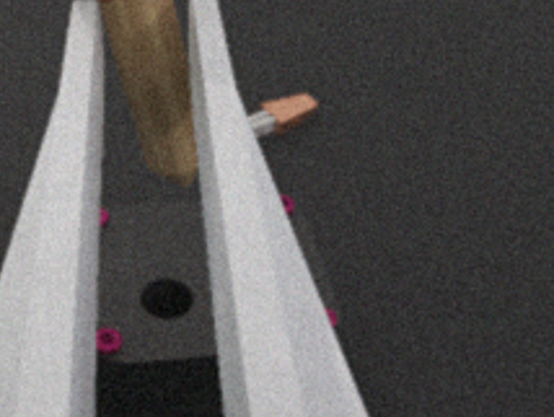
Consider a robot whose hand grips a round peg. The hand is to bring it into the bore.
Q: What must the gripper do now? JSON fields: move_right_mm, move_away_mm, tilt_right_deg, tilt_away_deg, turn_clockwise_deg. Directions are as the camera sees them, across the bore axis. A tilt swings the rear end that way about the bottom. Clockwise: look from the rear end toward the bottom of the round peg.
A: {"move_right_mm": -1.2, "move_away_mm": 3.2, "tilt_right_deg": 16, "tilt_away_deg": -1, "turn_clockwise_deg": 0}
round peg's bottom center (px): (185, 181)
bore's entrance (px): (166, 298)
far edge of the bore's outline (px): (169, 278)
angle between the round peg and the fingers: 93°
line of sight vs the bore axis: 37°
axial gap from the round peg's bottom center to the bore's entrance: 44 mm
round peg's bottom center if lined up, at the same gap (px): (180, 169)
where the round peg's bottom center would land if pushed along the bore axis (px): (170, 309)
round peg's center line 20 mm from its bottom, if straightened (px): (193, 103)
